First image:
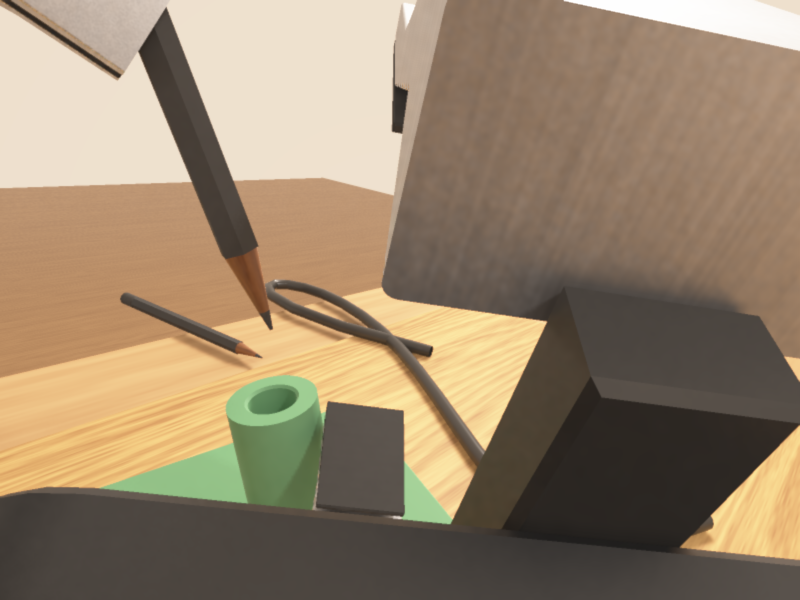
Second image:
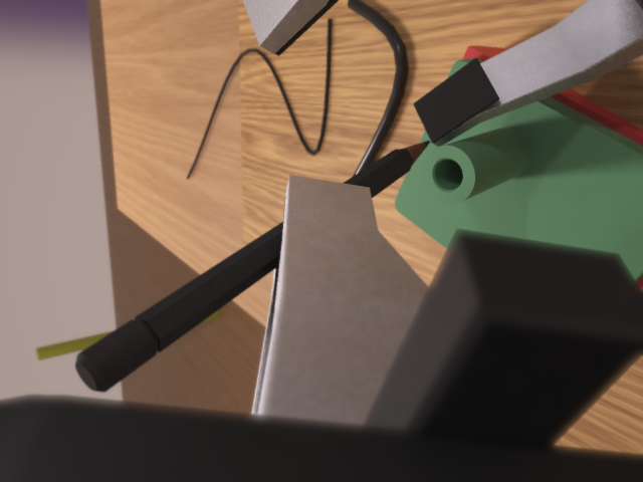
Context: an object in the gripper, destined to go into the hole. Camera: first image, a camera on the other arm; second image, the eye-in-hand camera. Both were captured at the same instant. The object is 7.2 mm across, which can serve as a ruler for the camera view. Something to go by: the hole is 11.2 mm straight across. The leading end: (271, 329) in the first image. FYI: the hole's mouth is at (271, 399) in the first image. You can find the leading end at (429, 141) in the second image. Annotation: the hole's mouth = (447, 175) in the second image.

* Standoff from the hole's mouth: 25.7 mm
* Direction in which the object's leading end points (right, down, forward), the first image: [0.27, 0.89, 0.38]
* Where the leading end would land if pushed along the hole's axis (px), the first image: (293, 441)
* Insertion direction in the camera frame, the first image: [0.09, 0.91, 0.40]
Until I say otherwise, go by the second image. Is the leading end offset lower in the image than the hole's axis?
No
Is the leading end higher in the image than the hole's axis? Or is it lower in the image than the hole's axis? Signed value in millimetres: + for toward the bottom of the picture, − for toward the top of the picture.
-12.1
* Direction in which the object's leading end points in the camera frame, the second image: [0.59, -0.44, 0.67]
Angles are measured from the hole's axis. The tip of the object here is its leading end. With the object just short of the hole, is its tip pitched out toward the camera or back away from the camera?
Back away from the camera
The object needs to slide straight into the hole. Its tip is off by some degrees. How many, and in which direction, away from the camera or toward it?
2 degrees, away from the camera.
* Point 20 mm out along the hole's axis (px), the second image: (415, 187)
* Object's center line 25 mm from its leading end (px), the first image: (221, 204)
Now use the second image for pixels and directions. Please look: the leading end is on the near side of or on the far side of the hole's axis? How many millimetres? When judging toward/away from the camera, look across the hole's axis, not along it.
14.0 mm to the near side
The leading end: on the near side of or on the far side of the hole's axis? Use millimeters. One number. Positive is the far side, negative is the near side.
-14.0
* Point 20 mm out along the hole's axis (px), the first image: (255, 320)
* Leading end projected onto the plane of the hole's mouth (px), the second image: (472, 129)
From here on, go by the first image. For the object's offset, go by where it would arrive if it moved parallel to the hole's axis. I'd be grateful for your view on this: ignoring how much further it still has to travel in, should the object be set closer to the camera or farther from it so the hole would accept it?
farther
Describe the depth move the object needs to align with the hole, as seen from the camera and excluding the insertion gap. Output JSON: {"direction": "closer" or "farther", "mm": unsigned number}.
{"direction": "farther", "mm": 18.3}
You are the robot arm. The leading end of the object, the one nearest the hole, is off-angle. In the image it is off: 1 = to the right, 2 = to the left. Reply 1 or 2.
1
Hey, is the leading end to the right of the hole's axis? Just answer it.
Yes
